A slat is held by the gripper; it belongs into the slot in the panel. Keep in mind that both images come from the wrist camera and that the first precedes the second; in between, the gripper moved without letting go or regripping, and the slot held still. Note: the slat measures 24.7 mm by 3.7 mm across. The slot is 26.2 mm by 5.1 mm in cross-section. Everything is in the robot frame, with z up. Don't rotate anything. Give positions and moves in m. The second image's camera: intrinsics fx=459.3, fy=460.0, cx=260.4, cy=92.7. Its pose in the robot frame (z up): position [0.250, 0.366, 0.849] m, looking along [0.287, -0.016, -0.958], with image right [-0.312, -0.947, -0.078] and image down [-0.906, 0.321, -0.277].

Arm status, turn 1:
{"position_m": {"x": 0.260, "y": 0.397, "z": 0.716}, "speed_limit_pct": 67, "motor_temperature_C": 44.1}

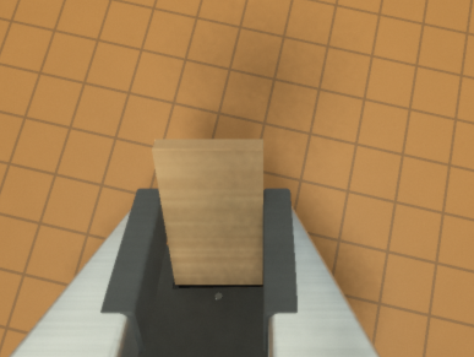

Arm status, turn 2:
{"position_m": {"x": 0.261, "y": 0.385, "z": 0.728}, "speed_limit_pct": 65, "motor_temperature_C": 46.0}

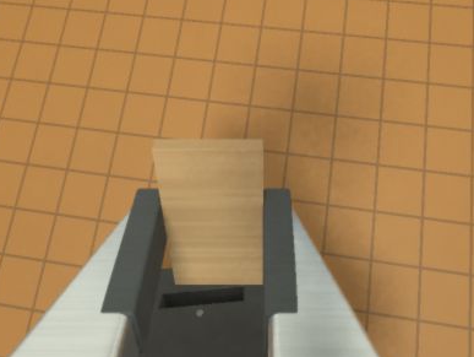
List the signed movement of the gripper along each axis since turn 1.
{"x": 0.001, "y": -0.012, "z": 0.012}

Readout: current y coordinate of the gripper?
0.385 m
